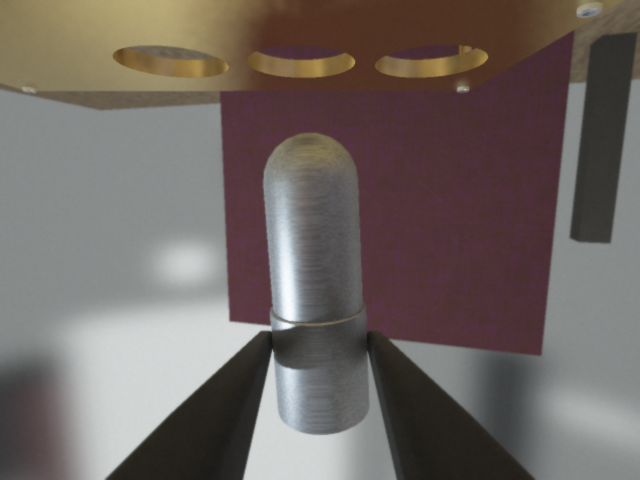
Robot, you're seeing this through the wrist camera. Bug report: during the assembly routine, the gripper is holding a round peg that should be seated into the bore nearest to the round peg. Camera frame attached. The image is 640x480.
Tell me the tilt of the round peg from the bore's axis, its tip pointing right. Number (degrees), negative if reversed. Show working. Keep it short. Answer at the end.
Tip at [308, 134]
50 mm back along its center line: [316, 281]
If it were straight, that would be at [308, 282]
The difference has a component of 7.8 px right
At about 2.87 px/mm, that's 7.8 / 2.87 = 2.7 mm
Its back end leans asin(2.7 / 50) = 3° that way, so its tip points left
=> -3
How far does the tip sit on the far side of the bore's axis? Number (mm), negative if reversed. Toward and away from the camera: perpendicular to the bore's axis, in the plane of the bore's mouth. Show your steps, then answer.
Tip at [308, 134], bore at [301, 63]
Gap along the axis ≈ 22.9 mm
Pushed straight in, it lands at [307, 59]
Its miss has a component of 4.1 px towards the camera
Scale that way ≈ 0.94 px/mm
Offset = 4.1 / 0.94 = 4.4 mm
=> -4.4
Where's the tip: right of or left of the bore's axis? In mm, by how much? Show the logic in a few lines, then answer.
Tip at [308, 134], bore at [301, 63]
Gap along the axis ≈ 22.9 mm
Pushed straight in, it lands at [307, 59]
Its miss has a component of 6.5 px right
Scale that way ≈ 3.1 px/mm
Offset = 6.5 / 3.1 = 2.1 mm
=> Right, 2.1 mm
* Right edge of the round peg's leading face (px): [317, 133]
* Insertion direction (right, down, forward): [0.00, -0.99, -0.16]
